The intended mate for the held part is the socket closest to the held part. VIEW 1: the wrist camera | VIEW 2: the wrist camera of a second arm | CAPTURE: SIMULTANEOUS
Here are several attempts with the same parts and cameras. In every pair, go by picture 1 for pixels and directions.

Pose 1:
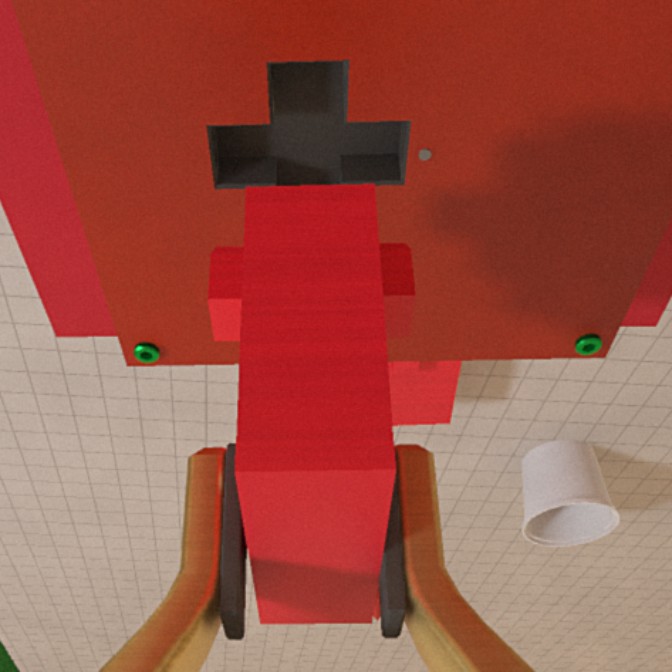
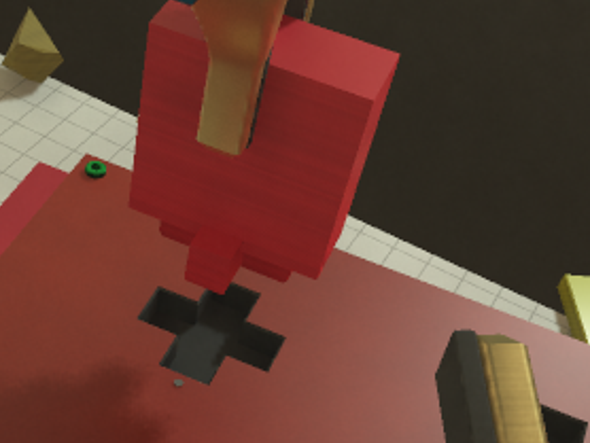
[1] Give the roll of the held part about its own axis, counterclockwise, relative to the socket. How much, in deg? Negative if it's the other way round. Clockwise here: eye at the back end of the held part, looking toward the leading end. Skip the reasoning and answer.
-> 0
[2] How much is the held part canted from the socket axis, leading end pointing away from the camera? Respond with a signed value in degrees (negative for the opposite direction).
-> 0
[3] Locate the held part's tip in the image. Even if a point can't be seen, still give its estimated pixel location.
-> (310, 266)
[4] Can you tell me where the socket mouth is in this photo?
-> (308, 156)
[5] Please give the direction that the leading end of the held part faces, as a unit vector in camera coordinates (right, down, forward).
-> [0.00, -0.87, 0.49]

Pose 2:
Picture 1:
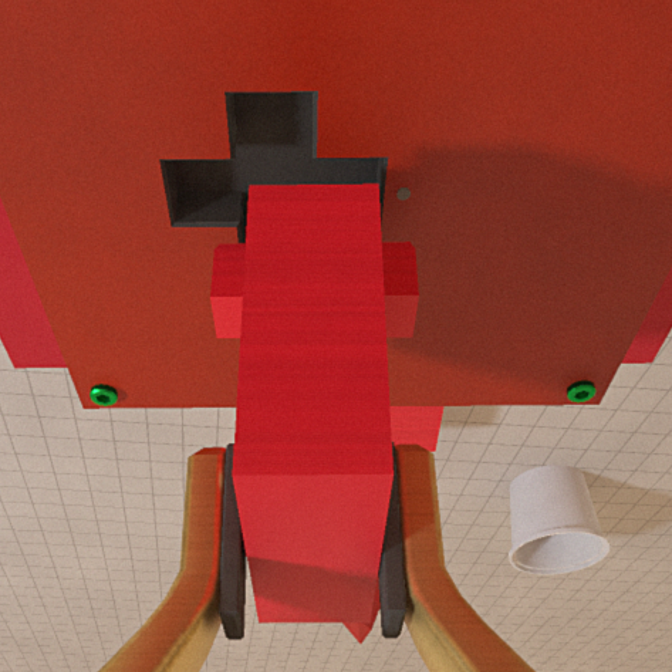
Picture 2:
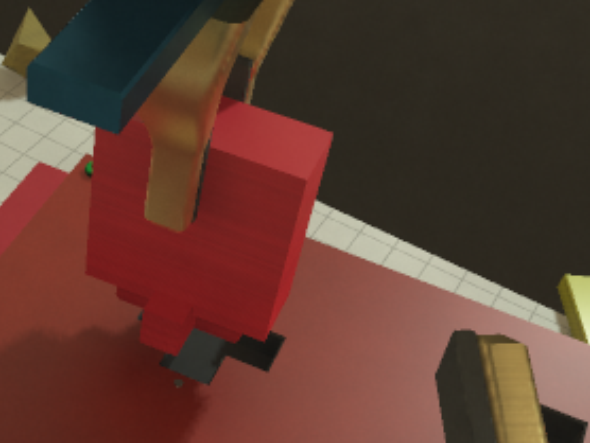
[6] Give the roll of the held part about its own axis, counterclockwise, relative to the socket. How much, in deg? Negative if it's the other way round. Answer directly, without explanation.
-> 1
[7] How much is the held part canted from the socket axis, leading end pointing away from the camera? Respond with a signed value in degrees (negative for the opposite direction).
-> -1
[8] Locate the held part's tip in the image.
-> (314, 263)
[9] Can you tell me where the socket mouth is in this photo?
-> (274, 193)
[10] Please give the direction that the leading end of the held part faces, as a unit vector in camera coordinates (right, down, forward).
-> [0.01, -0.88, 0.48]

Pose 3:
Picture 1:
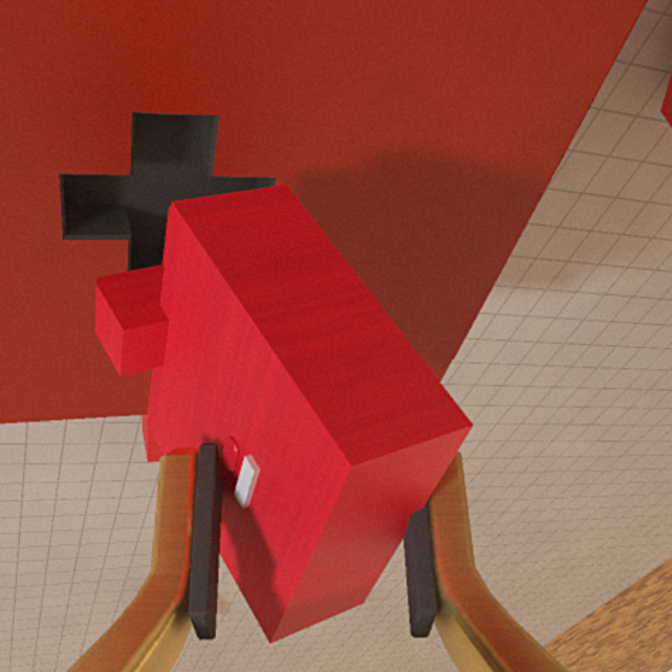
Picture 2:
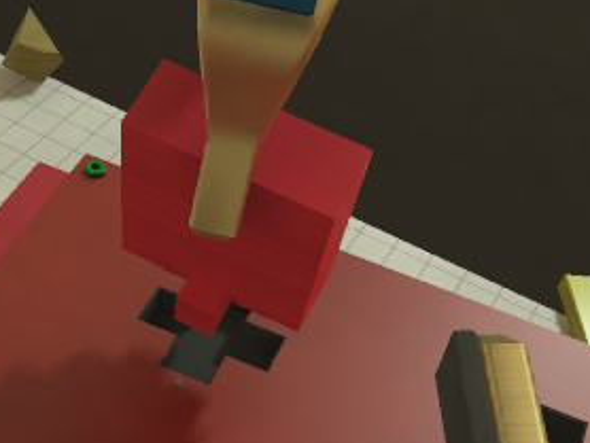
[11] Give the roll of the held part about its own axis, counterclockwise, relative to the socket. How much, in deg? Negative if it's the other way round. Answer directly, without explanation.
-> -3
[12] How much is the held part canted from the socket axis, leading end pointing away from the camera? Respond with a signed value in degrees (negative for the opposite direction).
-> -2
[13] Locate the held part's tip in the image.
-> (185, 282)
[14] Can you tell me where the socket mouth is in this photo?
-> (169, 208)
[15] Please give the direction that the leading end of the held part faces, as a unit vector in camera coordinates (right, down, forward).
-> [-0.48, -0.78, 0.40]
